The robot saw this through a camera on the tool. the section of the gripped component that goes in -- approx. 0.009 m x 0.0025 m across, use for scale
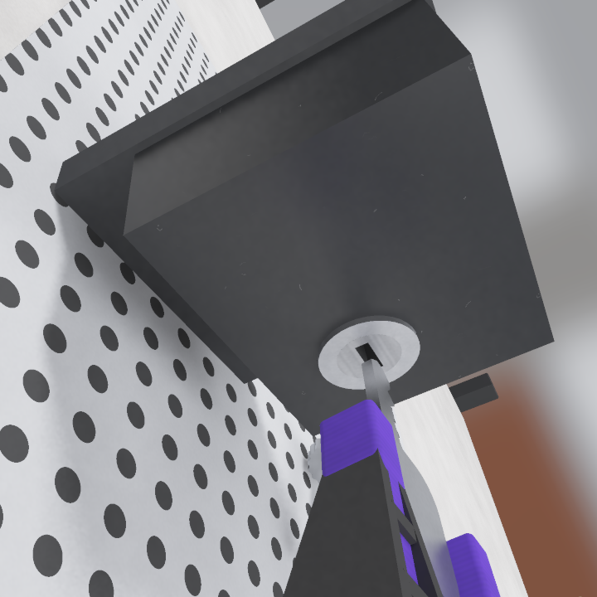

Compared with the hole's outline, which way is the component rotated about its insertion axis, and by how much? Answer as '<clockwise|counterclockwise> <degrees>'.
counterclockwise 5
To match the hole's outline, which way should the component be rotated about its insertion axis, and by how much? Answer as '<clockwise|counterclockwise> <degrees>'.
clockwise 5
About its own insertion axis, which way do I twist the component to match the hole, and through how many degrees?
Clockwise, through 5 degrees.
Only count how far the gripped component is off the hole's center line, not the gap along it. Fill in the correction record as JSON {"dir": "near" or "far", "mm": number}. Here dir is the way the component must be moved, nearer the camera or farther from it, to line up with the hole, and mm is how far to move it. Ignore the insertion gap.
{"dir": "near", "mm": 2.0}
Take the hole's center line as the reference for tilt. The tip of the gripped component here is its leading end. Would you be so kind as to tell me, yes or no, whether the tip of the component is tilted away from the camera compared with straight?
Yes
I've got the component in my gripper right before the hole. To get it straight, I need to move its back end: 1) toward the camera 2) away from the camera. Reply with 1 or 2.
2
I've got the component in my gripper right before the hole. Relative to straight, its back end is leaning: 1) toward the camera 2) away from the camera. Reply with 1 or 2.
1
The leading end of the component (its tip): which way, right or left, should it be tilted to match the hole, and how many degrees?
Left, 3°
